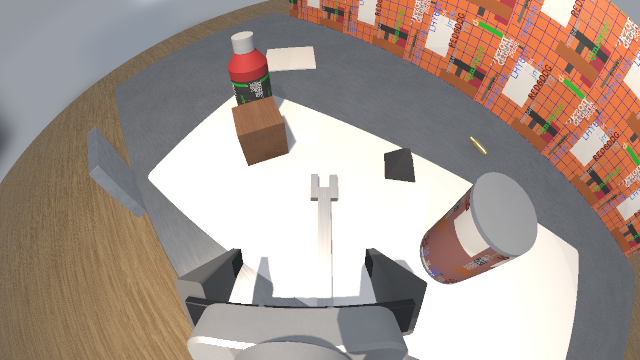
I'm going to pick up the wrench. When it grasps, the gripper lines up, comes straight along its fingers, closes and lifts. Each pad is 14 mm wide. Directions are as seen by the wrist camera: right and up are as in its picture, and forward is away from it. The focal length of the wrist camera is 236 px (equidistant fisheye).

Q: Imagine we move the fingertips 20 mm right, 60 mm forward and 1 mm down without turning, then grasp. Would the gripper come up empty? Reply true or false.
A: false
